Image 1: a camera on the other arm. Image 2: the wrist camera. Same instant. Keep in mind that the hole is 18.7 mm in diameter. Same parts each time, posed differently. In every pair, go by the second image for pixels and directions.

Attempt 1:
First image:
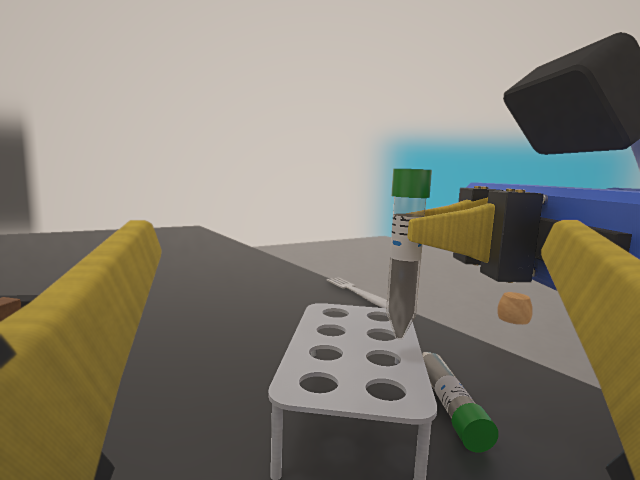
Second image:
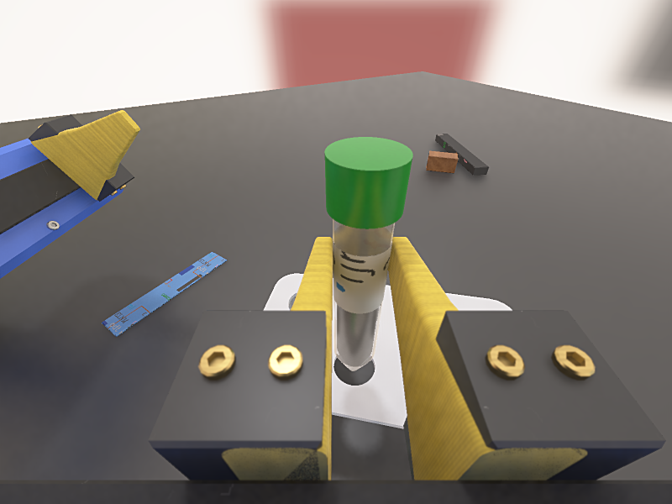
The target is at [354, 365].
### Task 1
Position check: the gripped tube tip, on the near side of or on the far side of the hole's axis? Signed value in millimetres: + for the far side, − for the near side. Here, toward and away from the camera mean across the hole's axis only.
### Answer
-7

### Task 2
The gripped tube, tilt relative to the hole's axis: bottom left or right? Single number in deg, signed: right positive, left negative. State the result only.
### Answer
0

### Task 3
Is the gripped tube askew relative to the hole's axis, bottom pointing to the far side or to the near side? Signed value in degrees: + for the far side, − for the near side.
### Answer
0

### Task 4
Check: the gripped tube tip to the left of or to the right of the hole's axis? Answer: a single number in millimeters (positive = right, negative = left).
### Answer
0

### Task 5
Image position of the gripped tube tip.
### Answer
[353, 366]

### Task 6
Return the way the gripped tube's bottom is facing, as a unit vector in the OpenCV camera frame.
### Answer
[0.00, 0.77, 0.64]

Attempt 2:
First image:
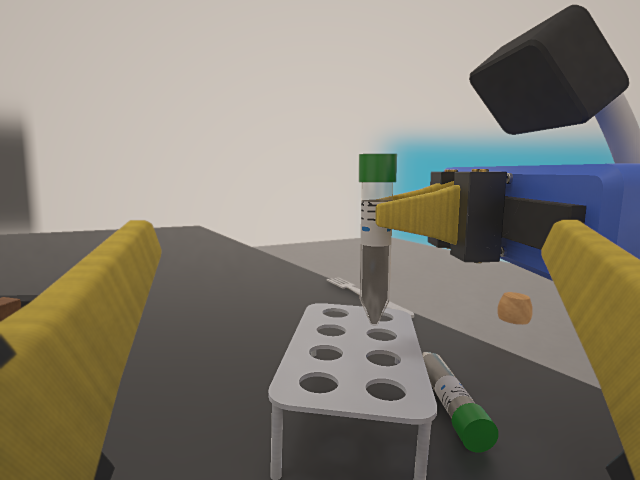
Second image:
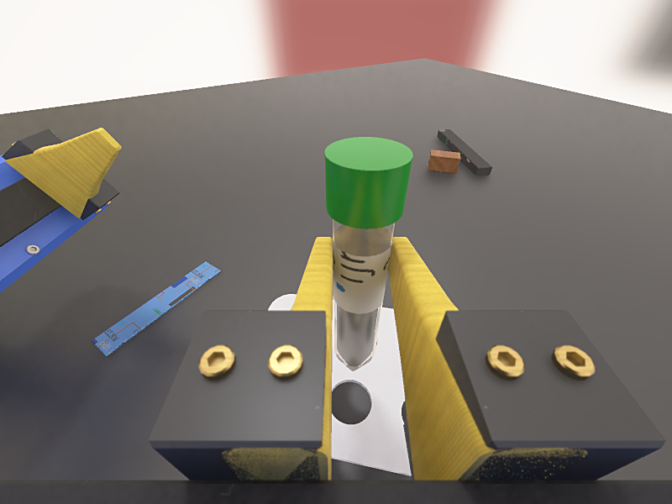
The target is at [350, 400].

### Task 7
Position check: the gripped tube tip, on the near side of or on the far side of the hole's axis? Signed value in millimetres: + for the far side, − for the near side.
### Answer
6

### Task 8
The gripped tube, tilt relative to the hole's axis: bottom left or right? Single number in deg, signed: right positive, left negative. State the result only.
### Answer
0

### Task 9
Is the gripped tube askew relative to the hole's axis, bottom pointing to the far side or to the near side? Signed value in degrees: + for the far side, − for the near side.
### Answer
-2

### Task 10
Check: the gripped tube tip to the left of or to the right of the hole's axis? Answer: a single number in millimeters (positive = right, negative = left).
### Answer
0

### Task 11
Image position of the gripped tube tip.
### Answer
[353, 366]

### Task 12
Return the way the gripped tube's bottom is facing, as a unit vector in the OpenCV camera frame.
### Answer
[0.00, 0.77, 0.64]

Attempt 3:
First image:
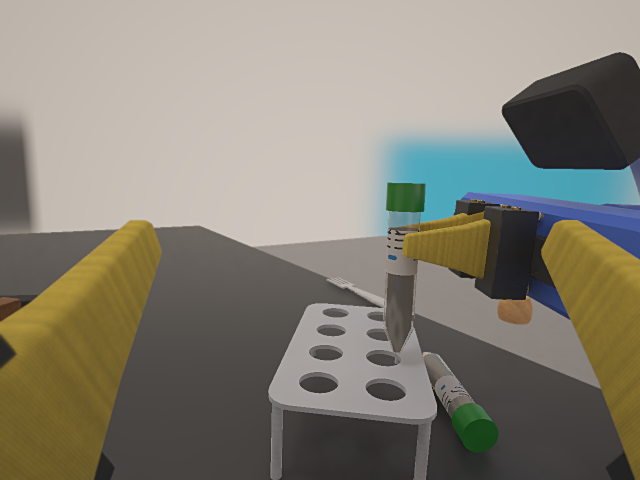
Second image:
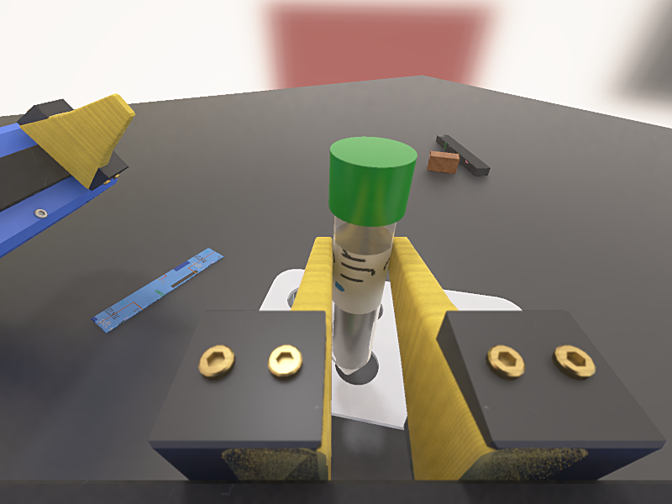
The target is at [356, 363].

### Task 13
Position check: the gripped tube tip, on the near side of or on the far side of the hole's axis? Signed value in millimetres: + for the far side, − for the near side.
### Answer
-6

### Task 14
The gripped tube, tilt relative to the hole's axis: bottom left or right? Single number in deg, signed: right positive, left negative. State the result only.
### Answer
-1

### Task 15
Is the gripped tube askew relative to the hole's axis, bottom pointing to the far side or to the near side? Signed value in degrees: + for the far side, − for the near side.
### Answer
-1

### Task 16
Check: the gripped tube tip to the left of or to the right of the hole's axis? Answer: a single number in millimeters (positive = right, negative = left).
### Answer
-4

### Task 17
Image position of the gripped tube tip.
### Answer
[347, 370]

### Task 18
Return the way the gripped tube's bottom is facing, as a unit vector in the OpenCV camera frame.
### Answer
[-0.04, 0.79, 0.62]

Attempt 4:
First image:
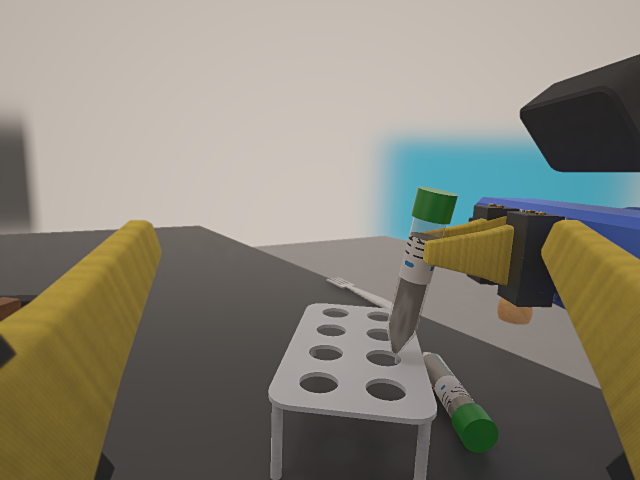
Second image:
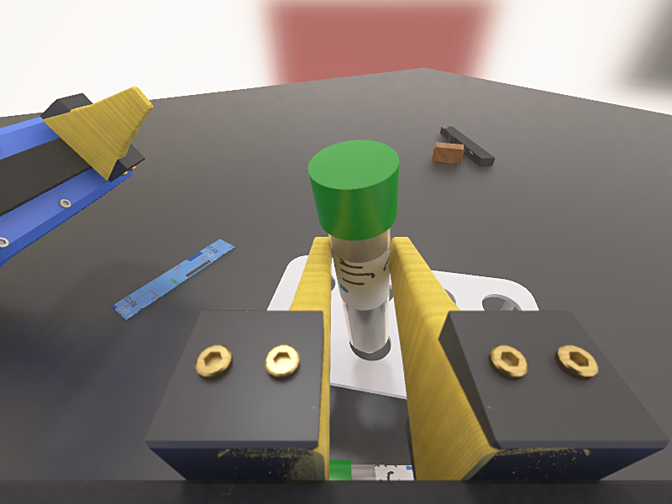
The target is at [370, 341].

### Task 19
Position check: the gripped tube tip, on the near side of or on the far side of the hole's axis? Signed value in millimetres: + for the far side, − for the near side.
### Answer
-6

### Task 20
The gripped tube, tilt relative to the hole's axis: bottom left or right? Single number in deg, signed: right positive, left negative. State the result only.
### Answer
5

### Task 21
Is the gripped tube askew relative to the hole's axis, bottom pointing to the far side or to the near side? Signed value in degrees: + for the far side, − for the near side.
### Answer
9

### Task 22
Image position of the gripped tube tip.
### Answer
[369, 348]

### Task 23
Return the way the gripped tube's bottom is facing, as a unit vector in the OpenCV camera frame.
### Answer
[0.12, 0.67, 0.73]

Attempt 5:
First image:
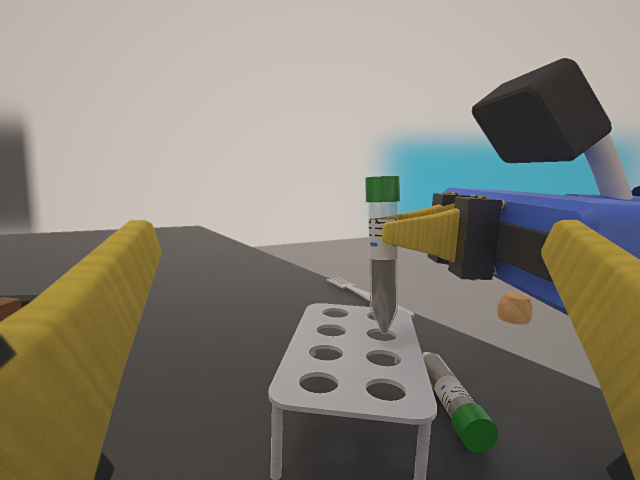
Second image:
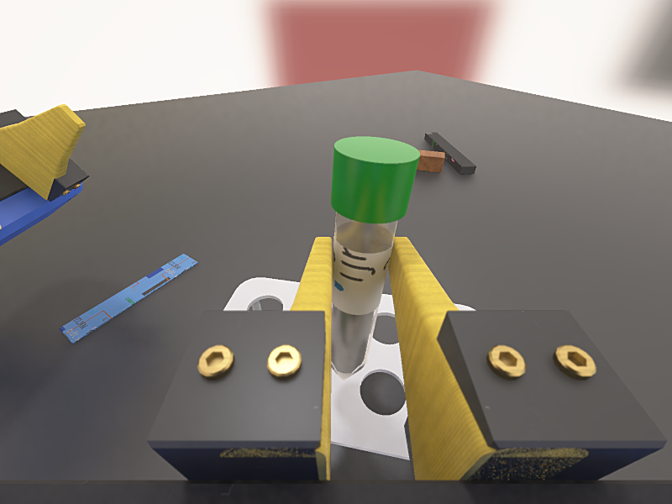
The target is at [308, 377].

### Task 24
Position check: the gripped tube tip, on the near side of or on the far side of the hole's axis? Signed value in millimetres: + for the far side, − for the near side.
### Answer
-4

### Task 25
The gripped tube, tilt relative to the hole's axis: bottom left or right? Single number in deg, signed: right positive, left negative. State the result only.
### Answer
-4

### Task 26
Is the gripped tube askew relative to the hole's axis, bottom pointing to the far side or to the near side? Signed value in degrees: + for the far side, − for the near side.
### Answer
-4

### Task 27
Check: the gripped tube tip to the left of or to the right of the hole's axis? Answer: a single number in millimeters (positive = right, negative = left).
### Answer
14

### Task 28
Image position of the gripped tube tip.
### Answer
[343, 375]

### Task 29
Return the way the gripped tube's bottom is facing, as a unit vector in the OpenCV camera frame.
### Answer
[-0.07, 0.81, 0.59]
